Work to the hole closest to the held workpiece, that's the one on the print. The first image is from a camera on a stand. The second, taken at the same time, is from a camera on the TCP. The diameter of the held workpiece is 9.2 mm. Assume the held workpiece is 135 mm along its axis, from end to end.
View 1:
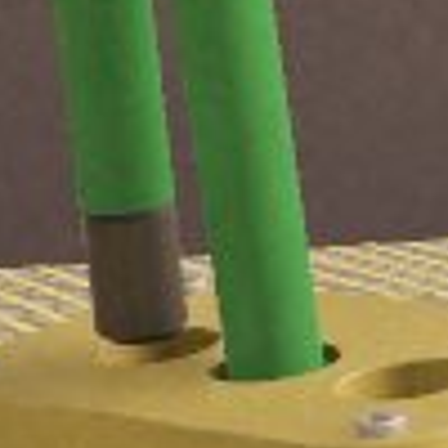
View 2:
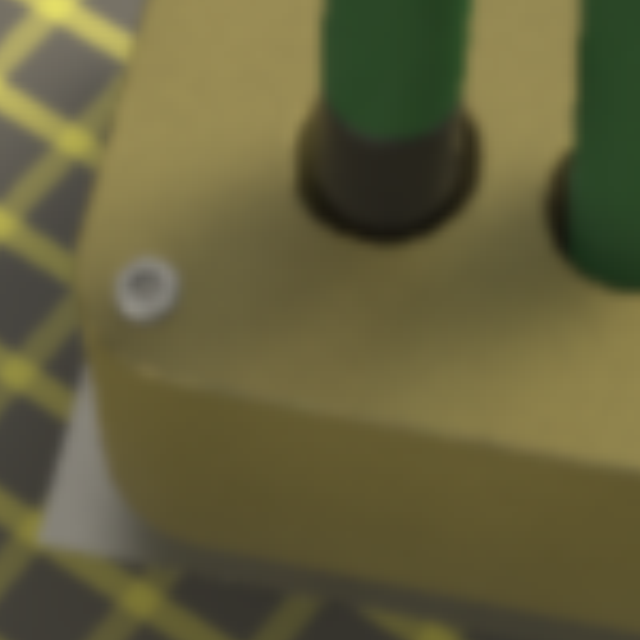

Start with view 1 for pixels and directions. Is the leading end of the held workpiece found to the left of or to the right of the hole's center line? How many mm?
left, 1.1 mm
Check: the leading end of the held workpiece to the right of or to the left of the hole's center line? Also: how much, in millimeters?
left, 1.1 mm
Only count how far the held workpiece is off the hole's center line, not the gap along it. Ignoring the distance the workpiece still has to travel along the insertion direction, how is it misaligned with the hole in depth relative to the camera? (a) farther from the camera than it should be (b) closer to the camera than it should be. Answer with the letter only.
b
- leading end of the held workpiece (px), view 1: (143, 334)
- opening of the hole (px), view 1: (155, 345)
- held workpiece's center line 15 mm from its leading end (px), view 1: (125, 187)
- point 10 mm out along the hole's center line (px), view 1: (140, 248)
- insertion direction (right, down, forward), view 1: [0.13, 0.97, 0.23]
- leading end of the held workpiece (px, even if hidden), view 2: (386, 169)
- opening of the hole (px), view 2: (385, 156)
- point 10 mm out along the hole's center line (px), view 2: (383, 85)
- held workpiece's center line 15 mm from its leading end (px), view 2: (393, 60)
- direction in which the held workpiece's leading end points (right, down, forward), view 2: [-0.04, 0.60, 0.80]
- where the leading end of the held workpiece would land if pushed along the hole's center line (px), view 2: (386, 181)
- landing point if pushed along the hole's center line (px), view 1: (145, 351)
